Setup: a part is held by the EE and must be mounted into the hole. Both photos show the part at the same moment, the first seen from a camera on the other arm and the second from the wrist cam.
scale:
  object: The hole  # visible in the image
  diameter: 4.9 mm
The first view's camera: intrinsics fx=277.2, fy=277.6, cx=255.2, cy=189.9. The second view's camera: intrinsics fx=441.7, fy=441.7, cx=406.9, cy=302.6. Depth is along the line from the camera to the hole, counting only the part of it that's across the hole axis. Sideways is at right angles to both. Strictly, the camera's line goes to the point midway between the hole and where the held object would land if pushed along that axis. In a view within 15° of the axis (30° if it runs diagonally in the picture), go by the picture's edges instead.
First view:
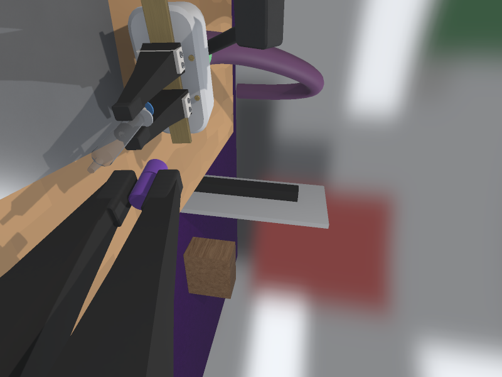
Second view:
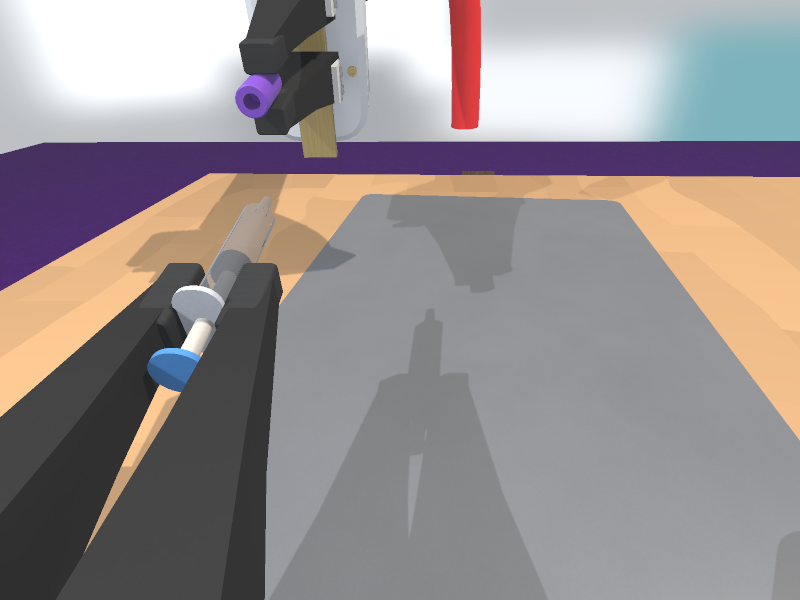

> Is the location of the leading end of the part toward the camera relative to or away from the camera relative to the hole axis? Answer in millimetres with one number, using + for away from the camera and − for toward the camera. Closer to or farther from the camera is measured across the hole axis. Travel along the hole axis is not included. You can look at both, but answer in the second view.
26
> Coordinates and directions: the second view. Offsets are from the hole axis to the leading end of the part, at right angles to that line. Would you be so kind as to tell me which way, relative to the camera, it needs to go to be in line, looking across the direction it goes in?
Toward the camera
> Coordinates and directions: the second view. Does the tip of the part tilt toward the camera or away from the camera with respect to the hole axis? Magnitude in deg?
Toward, 1 degree
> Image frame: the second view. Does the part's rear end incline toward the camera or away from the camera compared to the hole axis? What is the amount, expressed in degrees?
Away, 1 degree
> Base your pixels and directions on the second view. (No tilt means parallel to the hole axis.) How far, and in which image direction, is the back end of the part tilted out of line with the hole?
2° to the left
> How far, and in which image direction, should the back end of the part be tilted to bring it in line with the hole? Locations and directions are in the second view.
2° to the right
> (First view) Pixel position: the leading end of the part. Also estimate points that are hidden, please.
(90, 170)
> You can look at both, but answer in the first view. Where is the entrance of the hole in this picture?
(157, 167)
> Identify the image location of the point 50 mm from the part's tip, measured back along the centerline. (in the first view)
(130, 125)
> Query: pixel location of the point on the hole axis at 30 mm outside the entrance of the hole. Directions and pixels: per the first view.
(172, 135)
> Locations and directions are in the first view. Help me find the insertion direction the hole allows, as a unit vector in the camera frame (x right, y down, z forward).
[0.00, 0.64, -0.77]
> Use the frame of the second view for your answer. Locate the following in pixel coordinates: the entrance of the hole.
(251, 102)
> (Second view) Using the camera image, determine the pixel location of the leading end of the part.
(267, 200)
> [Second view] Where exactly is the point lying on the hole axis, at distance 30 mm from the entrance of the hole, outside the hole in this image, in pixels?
(224, 138)
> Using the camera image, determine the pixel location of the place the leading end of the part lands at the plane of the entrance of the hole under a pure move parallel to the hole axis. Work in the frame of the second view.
(267, 199)
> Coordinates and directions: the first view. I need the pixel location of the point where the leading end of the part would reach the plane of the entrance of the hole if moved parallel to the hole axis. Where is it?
(90, 170)
